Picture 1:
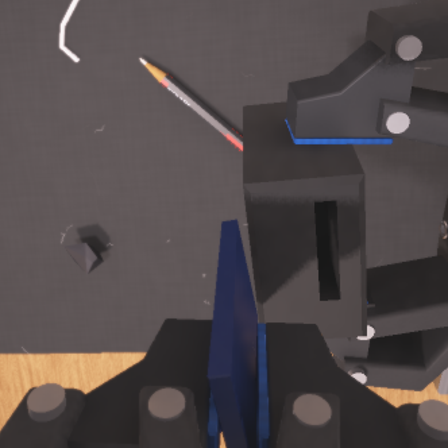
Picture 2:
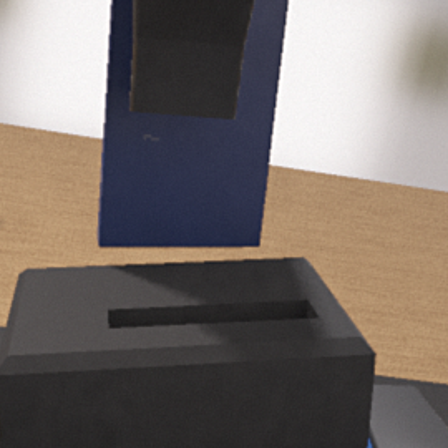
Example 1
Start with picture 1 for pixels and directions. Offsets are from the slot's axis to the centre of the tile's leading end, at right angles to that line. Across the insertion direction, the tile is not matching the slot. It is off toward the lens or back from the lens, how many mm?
Back from the lens, 1.5 mm.

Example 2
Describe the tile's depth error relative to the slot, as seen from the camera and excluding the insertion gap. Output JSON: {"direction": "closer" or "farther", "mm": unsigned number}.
{"direction": "farther", "mm": 1.5}

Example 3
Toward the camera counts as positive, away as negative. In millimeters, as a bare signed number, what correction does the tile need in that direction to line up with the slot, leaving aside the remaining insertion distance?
1.5

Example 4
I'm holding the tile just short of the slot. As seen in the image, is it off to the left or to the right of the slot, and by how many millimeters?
To the left, 17.4 mm

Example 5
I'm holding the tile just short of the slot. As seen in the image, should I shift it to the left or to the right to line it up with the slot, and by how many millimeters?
To the right, 17.4 mm

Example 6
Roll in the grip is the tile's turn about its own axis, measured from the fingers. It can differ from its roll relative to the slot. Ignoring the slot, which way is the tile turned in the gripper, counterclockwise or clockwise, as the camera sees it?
It's turned counterclockwise in the gripper.

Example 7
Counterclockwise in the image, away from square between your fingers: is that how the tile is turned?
Yes

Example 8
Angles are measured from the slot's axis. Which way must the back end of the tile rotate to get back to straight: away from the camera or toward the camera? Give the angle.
Away from the camera, 4°

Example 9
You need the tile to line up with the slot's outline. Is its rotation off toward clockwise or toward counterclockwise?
It's off toward counterclockwise.

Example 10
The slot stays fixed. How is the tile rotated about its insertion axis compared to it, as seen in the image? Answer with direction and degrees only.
counterclockwise 5 degrees

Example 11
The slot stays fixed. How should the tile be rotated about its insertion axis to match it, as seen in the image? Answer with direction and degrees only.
clockwise 5 degrees
